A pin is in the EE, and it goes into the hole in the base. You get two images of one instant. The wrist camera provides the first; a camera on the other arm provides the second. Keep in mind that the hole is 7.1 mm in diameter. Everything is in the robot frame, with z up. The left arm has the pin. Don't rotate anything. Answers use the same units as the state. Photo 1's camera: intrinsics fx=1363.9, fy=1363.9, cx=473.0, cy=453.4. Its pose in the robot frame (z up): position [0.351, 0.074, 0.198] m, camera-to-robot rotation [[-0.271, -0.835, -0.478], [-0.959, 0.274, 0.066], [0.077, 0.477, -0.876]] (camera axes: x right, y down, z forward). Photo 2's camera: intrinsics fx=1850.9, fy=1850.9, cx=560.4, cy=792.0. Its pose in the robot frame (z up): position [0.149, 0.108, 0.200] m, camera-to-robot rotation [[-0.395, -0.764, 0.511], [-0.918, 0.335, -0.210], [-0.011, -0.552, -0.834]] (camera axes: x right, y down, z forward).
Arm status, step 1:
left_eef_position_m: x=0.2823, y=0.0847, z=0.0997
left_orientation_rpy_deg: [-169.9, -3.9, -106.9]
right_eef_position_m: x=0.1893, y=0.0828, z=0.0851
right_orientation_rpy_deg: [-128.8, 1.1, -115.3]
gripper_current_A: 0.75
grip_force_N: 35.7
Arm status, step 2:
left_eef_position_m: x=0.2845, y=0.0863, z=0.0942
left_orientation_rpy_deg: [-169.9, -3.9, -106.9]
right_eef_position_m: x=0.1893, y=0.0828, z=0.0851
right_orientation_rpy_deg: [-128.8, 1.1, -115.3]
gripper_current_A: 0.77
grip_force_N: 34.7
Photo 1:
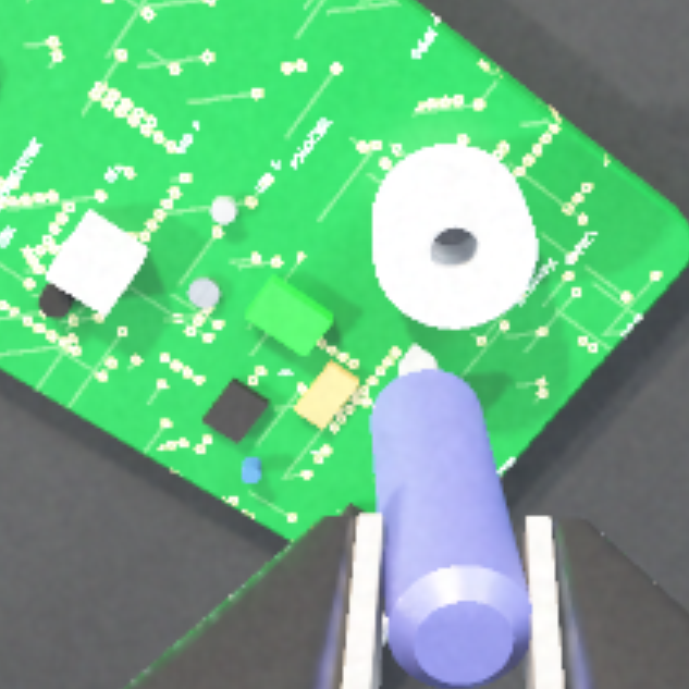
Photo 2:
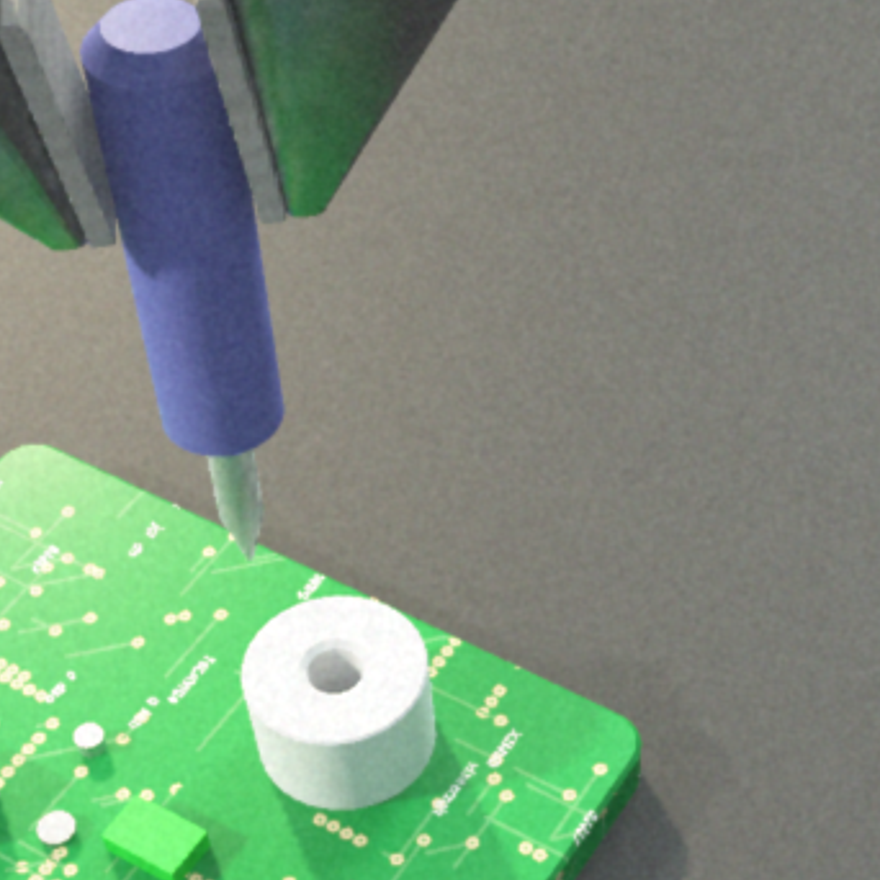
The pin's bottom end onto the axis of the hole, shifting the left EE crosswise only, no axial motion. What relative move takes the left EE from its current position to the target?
x=0.0009, y=-0.0071, z=0.0000
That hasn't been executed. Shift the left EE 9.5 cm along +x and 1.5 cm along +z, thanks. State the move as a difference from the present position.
x=0.0950, y=0.0000, z=0.0150
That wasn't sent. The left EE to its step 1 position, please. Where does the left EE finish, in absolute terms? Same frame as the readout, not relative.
x=0.2823, y=0.0847, z=0.0997
